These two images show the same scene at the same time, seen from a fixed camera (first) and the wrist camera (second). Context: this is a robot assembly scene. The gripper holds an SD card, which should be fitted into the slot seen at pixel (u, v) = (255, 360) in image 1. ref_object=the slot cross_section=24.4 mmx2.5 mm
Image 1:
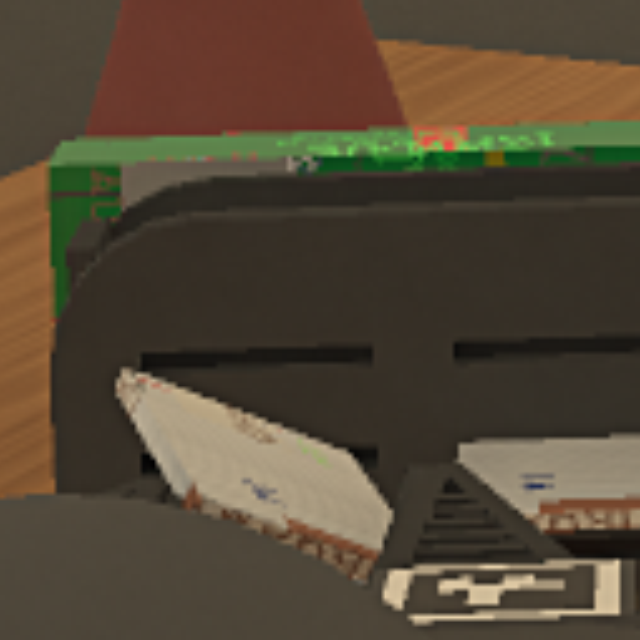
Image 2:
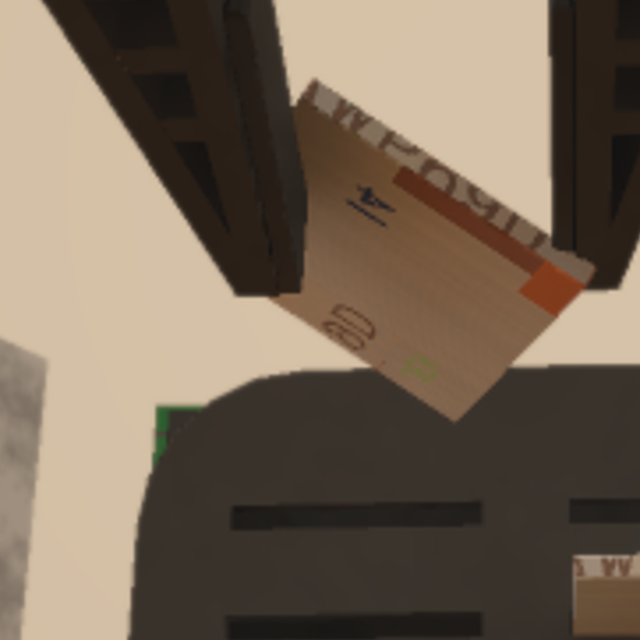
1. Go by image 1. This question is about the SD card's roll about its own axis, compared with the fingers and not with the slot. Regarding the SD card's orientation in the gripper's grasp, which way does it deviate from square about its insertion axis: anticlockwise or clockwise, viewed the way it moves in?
Clockwise
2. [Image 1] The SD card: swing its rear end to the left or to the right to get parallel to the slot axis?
left
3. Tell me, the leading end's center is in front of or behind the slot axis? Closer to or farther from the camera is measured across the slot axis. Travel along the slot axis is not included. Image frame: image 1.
in front
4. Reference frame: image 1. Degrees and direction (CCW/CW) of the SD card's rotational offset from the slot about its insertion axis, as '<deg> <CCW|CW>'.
29 CW
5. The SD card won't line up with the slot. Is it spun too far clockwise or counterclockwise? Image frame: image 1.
It's spun 29° too far clockwise.
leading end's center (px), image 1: (233, 420)
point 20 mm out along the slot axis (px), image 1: (233, 429)
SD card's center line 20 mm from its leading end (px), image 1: (284, 499)
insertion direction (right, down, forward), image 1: [-0.03, -0.09, 1.00]
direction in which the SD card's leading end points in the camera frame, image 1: [-0.36, -0.11, 0.93]
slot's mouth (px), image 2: (356, 515)
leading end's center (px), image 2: (341, 334)
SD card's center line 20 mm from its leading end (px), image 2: (404, 245)
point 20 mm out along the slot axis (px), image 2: (335, 448)
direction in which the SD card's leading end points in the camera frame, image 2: [-0.33, 0.39, 0.86]
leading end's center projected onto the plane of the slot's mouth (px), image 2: (374, 460)
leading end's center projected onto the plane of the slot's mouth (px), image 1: (268, 307)
